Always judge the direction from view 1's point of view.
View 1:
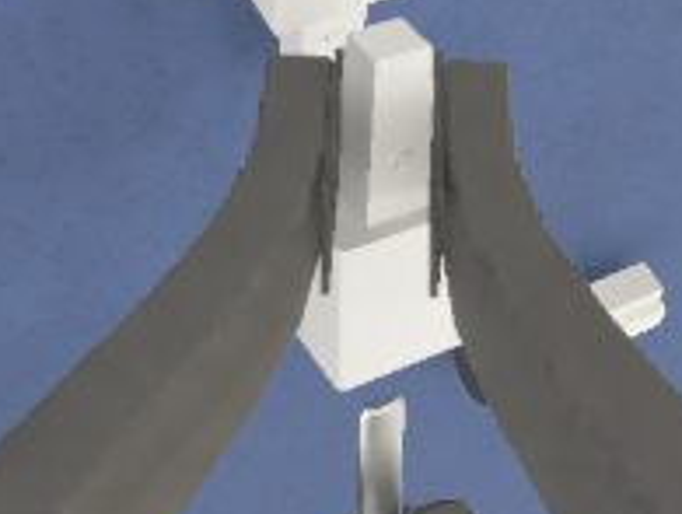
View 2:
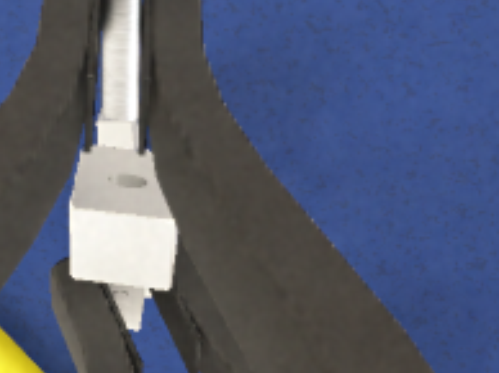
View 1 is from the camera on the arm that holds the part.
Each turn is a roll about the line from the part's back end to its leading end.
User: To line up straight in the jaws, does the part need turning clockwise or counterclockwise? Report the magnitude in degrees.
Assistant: Clockwise, 31 degrees
